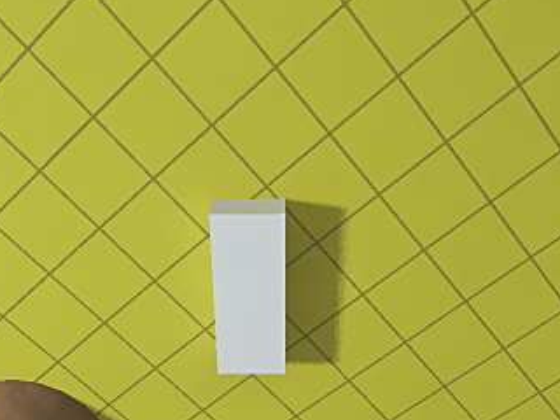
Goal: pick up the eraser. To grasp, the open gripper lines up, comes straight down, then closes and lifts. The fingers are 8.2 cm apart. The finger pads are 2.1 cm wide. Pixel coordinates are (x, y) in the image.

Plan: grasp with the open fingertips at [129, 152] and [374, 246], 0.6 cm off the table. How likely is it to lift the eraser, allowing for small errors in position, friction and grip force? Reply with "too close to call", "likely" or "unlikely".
too close to call
